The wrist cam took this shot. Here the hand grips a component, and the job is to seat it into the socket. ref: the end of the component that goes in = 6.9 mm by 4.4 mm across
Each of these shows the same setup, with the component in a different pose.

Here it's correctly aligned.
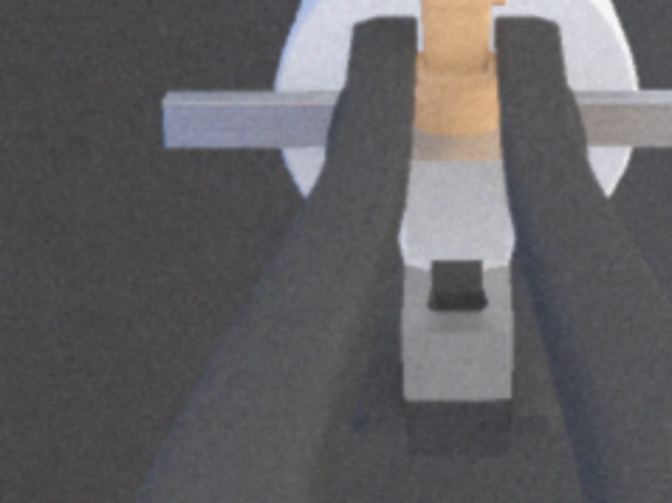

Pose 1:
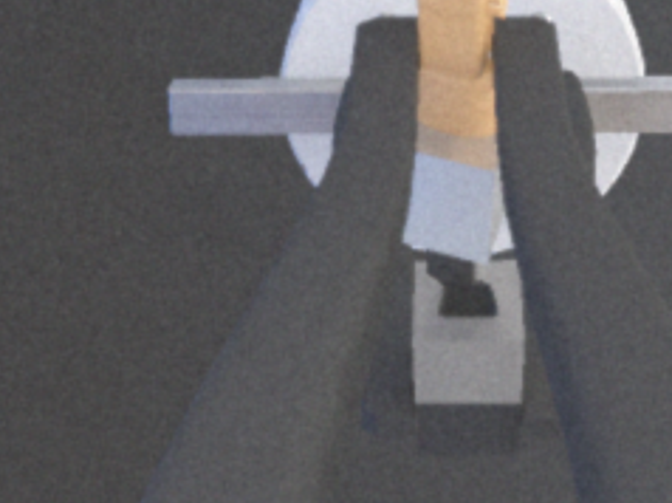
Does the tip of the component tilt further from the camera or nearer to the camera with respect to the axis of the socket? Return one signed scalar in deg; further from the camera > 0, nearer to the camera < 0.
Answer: 0.0
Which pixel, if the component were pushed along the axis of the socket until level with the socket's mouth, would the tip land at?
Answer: [454, 283]

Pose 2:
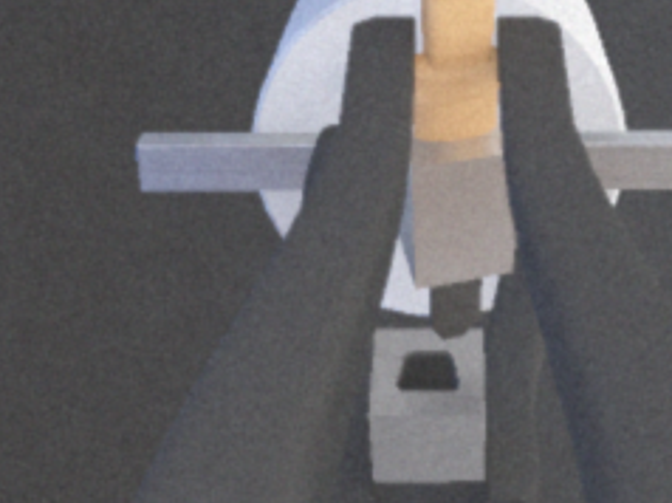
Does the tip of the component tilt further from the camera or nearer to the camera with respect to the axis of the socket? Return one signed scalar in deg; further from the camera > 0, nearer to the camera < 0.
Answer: -9.6
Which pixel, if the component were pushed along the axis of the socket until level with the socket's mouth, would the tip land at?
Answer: [451, 357]

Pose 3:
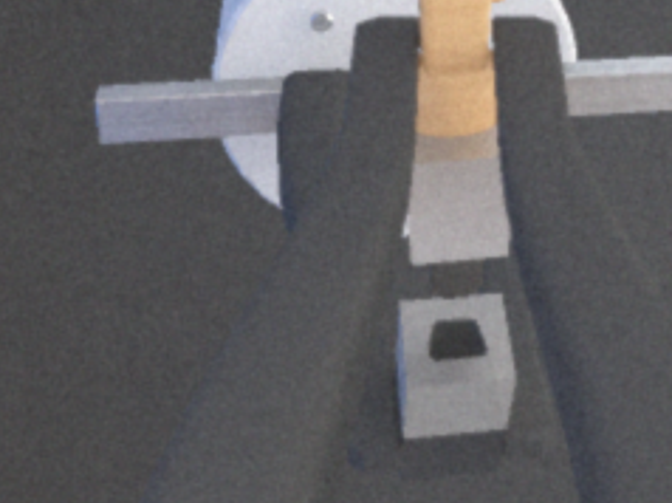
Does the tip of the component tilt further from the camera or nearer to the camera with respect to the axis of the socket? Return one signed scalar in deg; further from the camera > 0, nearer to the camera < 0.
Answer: -6.7
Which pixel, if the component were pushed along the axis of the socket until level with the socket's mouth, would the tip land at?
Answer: [452, 317]

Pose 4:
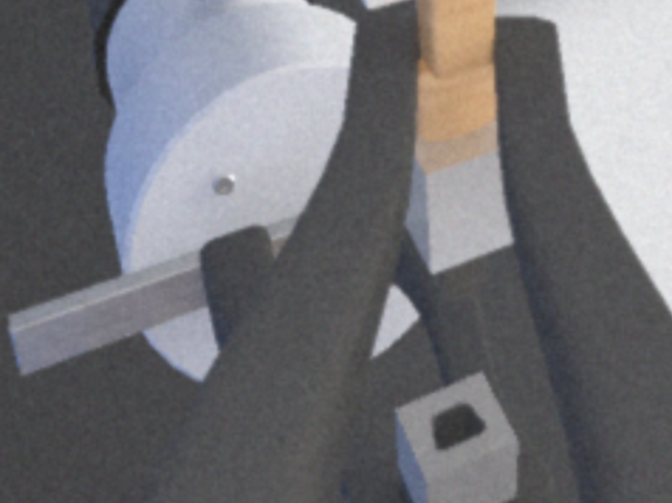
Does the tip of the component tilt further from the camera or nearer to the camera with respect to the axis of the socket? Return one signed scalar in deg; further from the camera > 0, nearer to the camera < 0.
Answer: 0.0
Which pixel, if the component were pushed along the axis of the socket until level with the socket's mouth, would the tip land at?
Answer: [458, 425]

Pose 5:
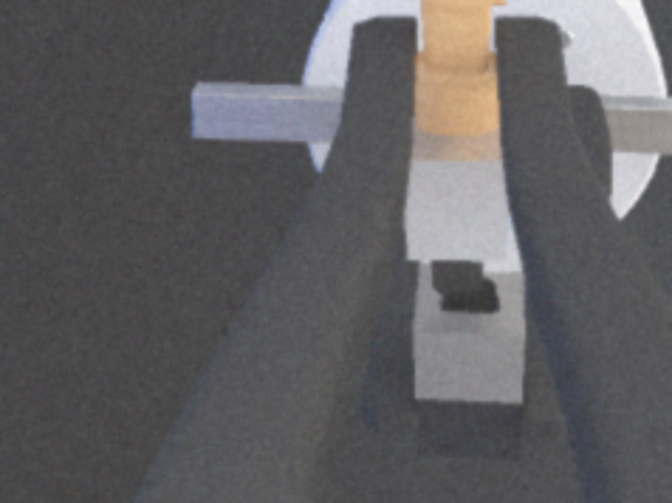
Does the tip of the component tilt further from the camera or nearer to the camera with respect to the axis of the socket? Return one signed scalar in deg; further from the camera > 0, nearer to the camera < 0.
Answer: 0.0
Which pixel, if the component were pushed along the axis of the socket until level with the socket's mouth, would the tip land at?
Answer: [457, 293]

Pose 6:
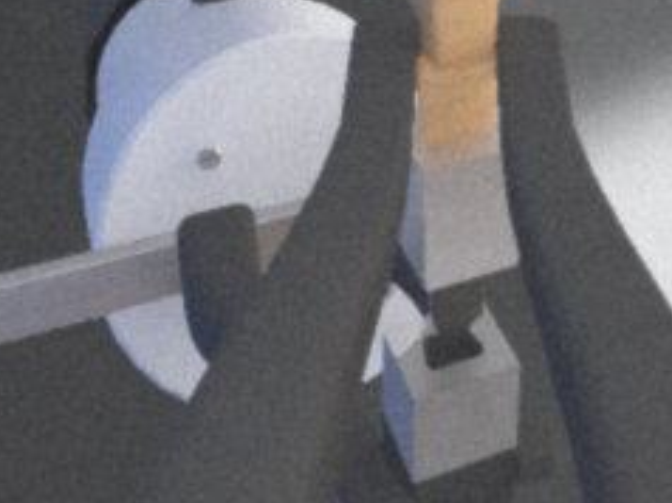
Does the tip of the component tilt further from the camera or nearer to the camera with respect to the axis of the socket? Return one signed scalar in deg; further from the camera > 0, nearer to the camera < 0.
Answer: 0.0
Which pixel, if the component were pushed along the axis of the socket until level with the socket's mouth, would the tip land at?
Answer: [452, 346]

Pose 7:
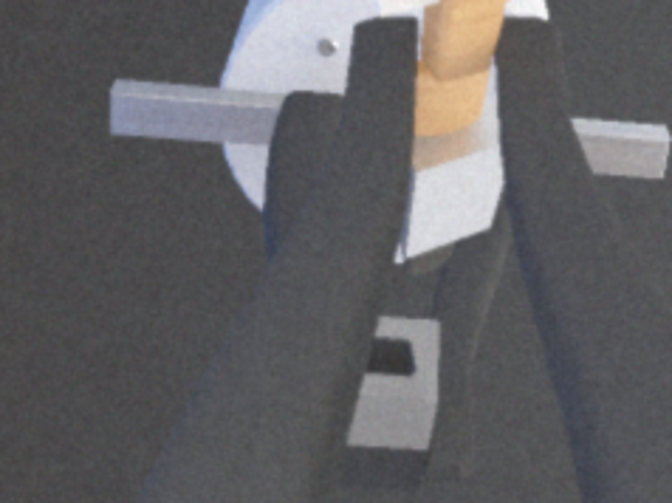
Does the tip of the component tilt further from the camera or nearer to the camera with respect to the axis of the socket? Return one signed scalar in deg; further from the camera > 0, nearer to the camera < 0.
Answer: 0.0
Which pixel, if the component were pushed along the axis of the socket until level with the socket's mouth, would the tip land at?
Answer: [408, 341]
